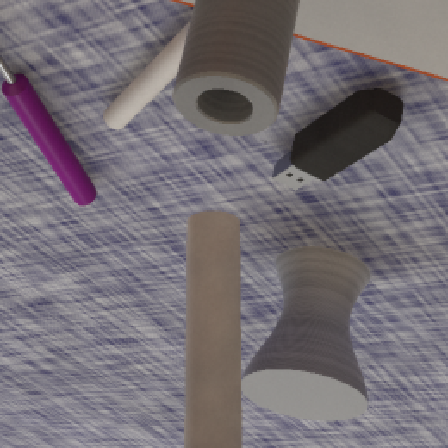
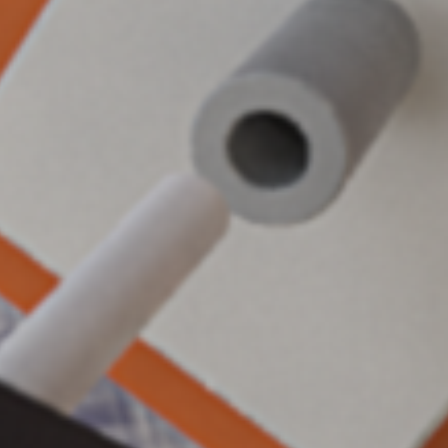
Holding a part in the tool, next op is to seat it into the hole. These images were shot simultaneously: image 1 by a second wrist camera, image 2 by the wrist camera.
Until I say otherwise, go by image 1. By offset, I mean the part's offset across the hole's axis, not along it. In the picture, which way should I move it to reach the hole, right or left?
left
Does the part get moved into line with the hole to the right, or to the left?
left
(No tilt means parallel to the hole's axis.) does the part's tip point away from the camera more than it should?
no
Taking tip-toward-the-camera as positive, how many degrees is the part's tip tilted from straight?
3 degrees
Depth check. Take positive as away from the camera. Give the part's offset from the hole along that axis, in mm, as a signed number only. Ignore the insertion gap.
+2.2
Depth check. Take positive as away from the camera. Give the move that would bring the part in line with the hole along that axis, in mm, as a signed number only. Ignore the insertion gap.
-2.2
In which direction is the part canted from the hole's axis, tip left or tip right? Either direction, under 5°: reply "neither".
Left
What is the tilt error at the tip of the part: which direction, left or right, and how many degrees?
Left, 11°
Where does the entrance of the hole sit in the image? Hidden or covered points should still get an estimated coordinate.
(224, 106)
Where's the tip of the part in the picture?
(213, 222)
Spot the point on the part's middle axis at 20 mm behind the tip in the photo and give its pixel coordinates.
(213, 365)
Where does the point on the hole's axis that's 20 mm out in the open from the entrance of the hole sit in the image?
(198, 230)
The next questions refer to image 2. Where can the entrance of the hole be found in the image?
(267, 151)
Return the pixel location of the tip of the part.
(190, 210)
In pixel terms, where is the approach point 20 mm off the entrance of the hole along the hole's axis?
(213, 216)
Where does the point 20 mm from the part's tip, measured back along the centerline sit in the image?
(92, 317)
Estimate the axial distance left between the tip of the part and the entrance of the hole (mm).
17.1 mm
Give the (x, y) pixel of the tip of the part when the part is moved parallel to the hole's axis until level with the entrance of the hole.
(239, 155)
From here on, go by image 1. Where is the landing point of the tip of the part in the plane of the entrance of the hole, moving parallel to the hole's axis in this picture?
(234, 118)
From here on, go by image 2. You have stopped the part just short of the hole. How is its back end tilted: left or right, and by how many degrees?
Left, 7°
